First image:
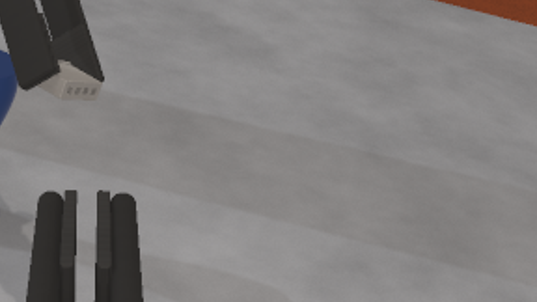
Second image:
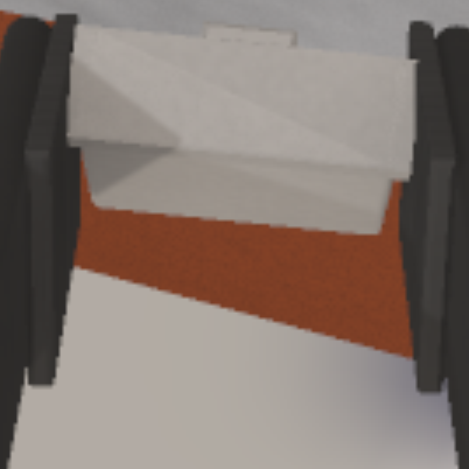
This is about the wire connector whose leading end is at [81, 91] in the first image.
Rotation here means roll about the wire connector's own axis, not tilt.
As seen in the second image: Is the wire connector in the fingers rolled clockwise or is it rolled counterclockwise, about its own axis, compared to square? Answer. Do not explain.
clockwise
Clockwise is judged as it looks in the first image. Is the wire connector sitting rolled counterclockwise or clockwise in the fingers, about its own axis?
counterclockwise
